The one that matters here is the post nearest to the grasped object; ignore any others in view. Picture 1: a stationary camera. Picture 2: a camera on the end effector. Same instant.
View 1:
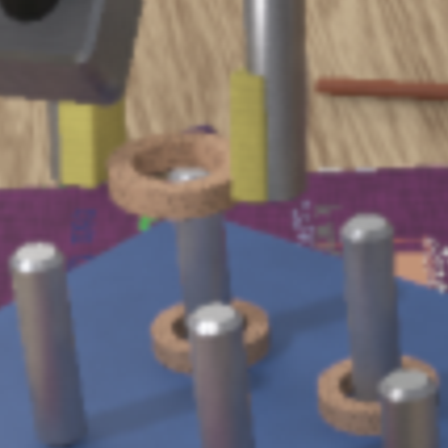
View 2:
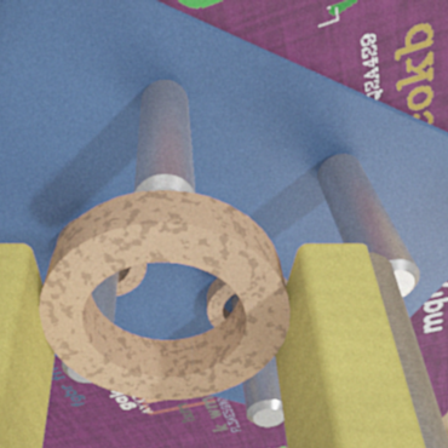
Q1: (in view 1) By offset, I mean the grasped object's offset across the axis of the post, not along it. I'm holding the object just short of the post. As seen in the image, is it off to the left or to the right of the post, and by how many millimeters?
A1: To the left, 5 mm
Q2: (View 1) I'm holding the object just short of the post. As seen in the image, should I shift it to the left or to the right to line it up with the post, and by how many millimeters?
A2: To the right, 5 mm
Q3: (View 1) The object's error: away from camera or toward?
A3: Toward the camera.
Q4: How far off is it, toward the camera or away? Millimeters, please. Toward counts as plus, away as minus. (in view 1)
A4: +12 mm
